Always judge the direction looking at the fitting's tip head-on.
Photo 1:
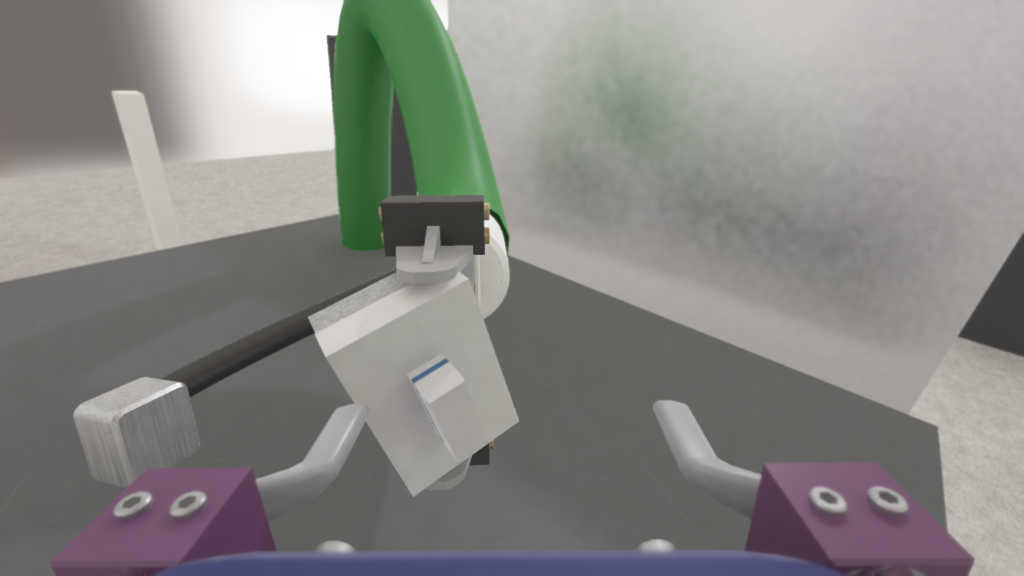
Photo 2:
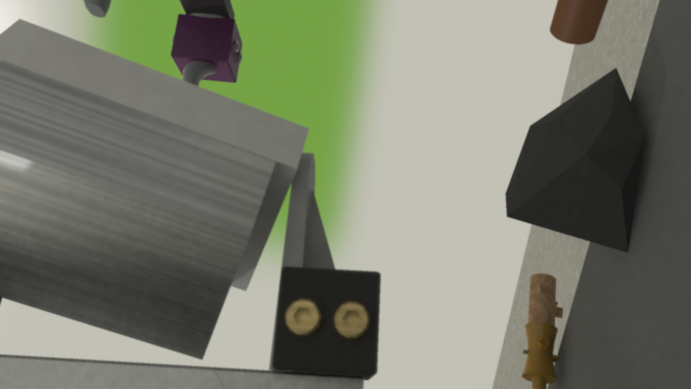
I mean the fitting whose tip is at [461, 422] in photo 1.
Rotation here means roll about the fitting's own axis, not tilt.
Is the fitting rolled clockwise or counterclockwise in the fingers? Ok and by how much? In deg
19° counterclockwise
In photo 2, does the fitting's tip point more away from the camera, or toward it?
Away
